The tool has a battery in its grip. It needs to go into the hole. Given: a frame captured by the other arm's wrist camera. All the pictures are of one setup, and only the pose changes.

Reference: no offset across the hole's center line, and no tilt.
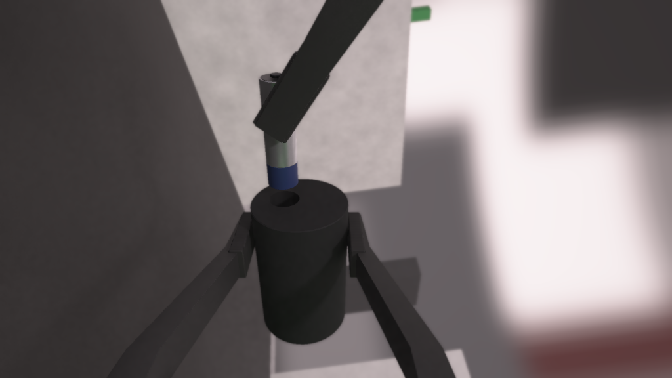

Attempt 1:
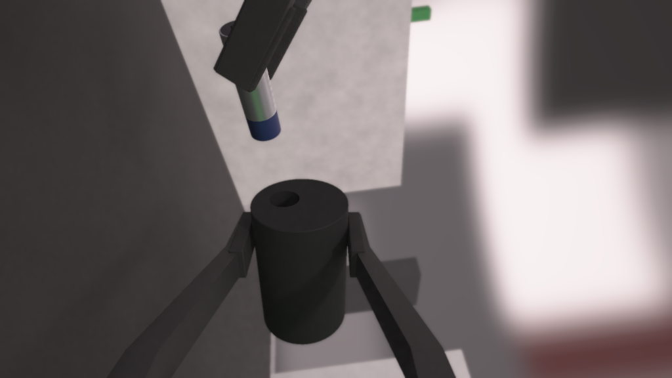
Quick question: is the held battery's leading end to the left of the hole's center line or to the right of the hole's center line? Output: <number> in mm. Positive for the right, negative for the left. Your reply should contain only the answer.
-6.2
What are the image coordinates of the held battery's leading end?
[266, 131]
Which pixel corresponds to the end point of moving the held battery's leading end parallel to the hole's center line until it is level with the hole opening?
[271, 188]
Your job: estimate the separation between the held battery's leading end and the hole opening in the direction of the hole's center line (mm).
31.1 mm

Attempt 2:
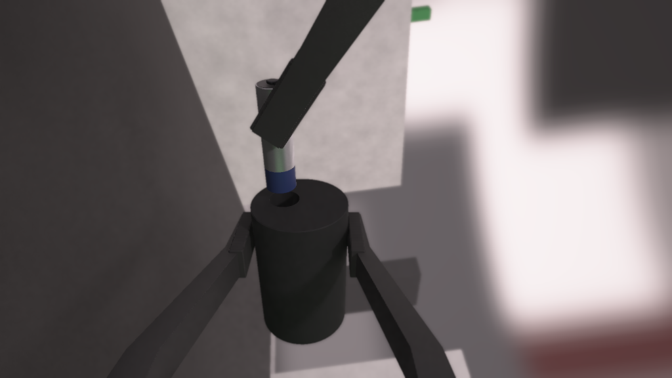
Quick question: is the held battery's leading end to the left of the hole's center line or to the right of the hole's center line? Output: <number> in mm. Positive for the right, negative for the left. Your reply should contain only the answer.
-1.0
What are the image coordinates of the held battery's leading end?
[281, 186]
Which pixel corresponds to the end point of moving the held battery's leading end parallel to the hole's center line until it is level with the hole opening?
[282, 197]
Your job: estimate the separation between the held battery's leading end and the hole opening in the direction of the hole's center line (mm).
6.6 mm

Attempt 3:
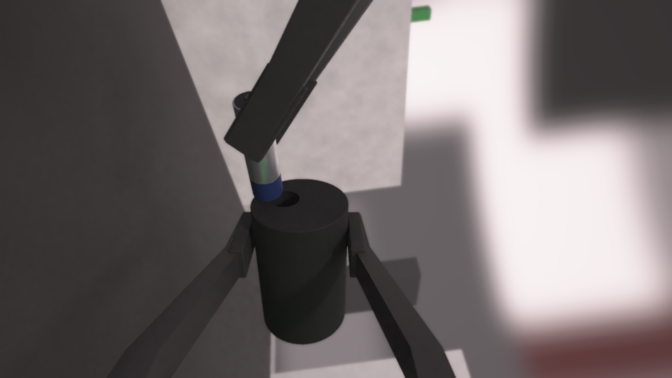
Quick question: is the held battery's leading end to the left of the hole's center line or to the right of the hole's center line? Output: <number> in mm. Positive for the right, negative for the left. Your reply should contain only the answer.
-7.5
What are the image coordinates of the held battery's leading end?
[267, 190]
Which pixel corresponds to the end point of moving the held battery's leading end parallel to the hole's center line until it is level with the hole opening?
[268, 201]
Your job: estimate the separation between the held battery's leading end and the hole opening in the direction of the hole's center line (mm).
6.1 mm

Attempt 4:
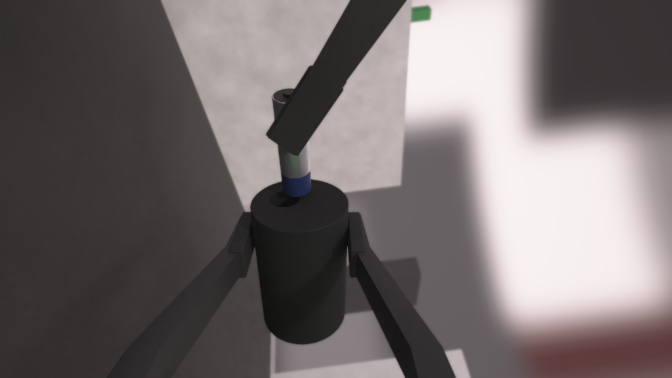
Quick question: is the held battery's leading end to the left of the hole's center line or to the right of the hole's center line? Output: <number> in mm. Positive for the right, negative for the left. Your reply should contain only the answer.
6.5
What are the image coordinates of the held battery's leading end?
[297, 188]
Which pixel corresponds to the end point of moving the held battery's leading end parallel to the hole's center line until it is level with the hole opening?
[297, 192]
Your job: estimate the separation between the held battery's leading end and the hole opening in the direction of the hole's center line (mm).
2.5 mm

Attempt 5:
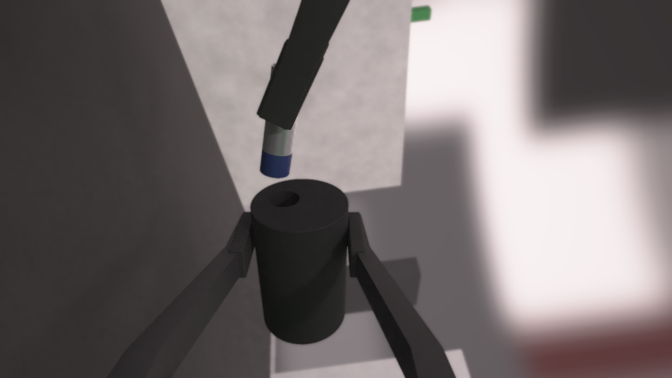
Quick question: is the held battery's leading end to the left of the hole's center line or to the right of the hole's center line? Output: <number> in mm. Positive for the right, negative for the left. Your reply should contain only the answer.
-3.8
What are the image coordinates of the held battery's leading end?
[274, 172]
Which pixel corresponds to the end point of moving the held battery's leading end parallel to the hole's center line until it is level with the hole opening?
[276, 193]
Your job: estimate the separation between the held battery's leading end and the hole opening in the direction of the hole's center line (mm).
12.1 mm

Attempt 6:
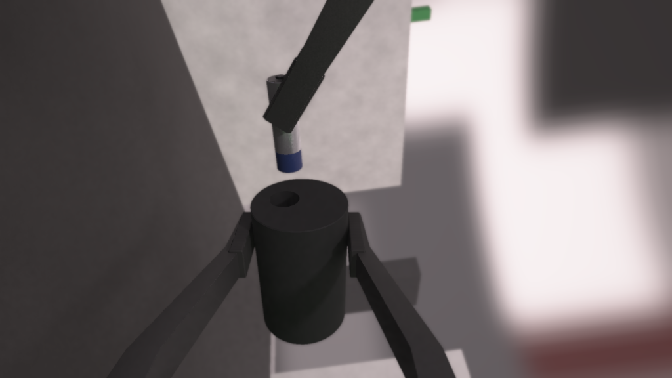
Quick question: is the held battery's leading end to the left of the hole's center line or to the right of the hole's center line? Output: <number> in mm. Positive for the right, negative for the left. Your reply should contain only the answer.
3.8
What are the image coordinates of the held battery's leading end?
[289, 167]
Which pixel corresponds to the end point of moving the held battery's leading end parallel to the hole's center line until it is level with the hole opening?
[289, 168]
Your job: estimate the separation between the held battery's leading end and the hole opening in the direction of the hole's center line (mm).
0.4 mm

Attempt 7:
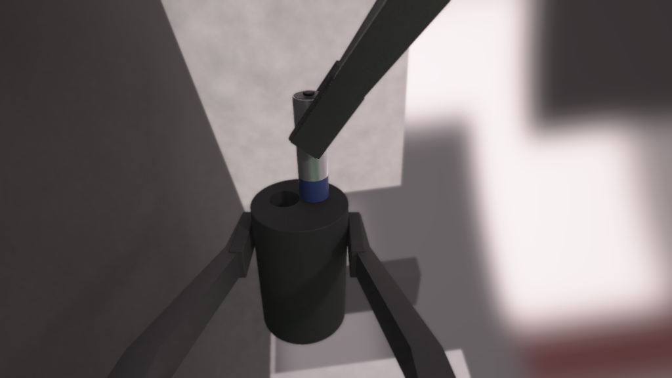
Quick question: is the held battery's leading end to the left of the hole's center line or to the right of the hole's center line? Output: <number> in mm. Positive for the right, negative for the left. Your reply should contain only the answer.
14.7
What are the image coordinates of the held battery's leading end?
[314, 195]
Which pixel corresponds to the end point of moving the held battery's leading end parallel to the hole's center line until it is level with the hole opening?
[314, 197]
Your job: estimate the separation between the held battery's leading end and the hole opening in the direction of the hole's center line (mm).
1.1 mm
